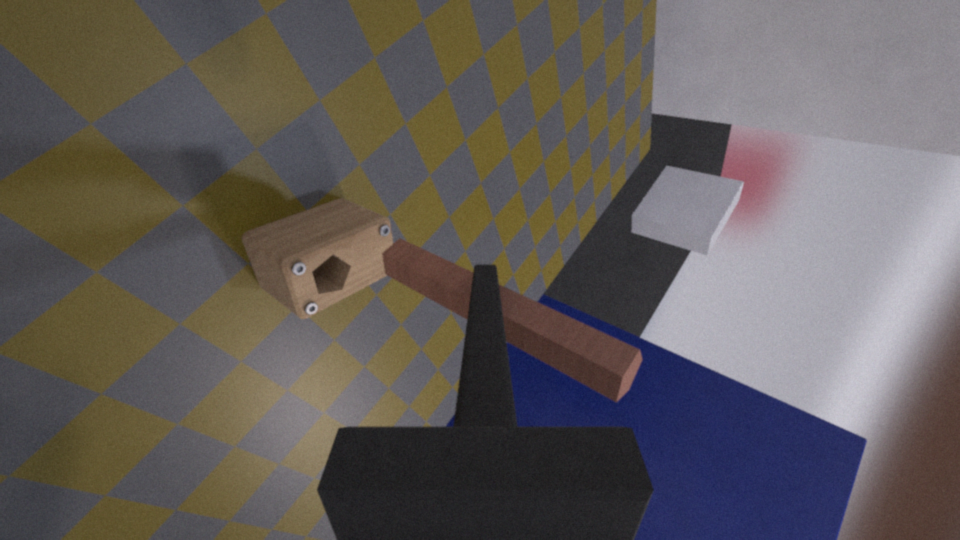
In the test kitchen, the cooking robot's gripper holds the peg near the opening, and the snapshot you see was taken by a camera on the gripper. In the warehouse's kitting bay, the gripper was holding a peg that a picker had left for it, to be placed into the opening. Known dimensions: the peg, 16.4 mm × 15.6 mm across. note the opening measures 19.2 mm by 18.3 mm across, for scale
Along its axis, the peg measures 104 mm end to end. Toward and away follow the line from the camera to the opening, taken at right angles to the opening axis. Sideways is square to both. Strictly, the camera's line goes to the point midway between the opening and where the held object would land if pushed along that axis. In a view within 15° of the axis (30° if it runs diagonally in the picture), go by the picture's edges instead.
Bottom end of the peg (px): (396, 257)
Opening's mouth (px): (331, 275)
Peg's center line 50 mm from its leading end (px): (486, 303)
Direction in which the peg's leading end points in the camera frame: [-0.76, -0.36, 0.54]
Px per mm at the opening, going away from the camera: 1.8
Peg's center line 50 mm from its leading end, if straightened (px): (486, 303)
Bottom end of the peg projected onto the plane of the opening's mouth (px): (359, 238)
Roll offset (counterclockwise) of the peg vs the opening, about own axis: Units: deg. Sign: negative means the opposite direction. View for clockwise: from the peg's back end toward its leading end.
-1
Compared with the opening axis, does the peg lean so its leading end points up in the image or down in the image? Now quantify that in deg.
0 degrees
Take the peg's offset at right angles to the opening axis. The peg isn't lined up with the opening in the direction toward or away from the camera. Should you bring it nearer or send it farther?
Nearer
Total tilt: 0 degrees
